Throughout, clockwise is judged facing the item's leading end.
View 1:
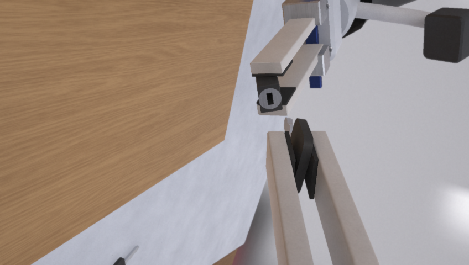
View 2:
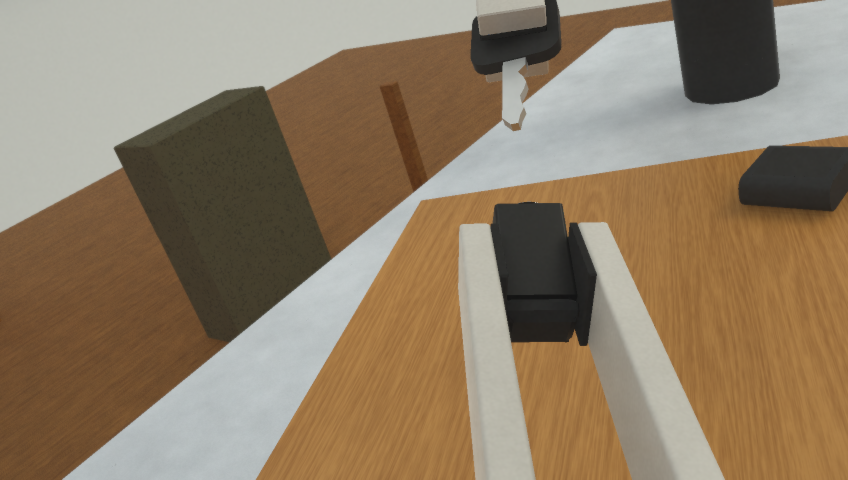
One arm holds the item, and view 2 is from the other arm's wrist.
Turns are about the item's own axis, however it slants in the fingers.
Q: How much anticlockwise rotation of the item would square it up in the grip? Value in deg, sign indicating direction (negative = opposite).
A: -10.3
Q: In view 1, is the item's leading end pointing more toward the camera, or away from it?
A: away
